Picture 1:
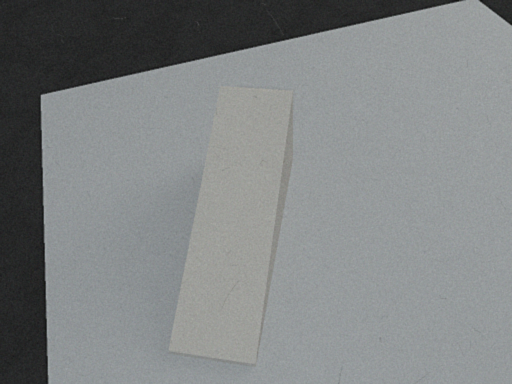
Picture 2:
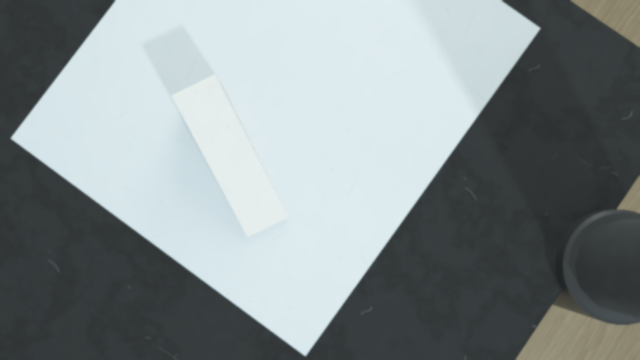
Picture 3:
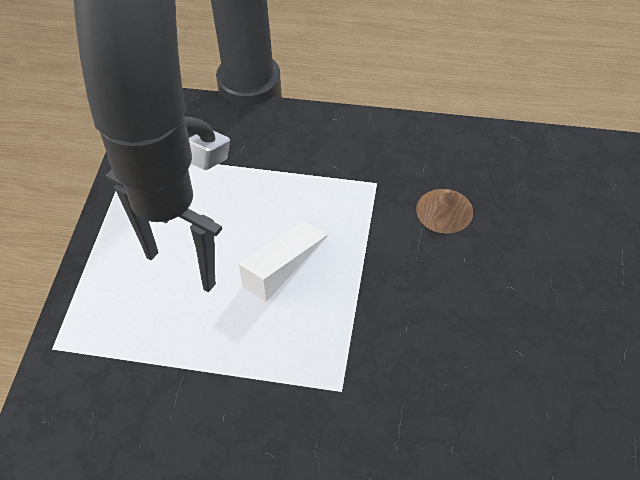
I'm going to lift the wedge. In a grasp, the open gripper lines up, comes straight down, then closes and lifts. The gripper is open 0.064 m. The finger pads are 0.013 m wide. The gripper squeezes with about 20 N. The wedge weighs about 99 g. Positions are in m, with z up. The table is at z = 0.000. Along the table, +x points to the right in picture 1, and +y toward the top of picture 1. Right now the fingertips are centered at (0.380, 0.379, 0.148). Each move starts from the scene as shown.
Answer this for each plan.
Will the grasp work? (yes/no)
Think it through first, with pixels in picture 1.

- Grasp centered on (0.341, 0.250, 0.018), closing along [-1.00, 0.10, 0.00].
Open fingertips: (159, 191) and (290, 196)
Their height above the table: 0.018 m
Way in: clear.
The fingers overlap it by 0.016 m from their tips.
Width at the pads: 0.036 m
Once gripped, the pads press on it head-on.
Weight: about 99 g
Center of mass: (244, 193), 0.003 m horizontally from the middle of where it's gripped
The pads can hold that.
Answer: yes

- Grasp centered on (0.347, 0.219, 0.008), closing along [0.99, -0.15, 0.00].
Open fingertips: (168, 254) and (306, 267)
Their height above the table: 0.008 m
Way in: clear.
The fingers overlap it by 0.014 m from their tips.
Width at the pads: 0.035 m
Once gripped, the pads press on it head-on.
Weight: about 99 g
Center of mass: (244, 193), 0.033 m horizontally from the middle of where it's gripped
The pads can hold that.
Answer: yes

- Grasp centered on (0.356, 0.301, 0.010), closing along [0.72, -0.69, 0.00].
Open fingertips: (216, 110) and (299, 160)
Their height above the table: 0.010 m
Way in: clear.
The fingers overlap it by 0.037 m from their tips.
They meet a corner or a slope.
That's too steep for friction to hold.
Answer: no
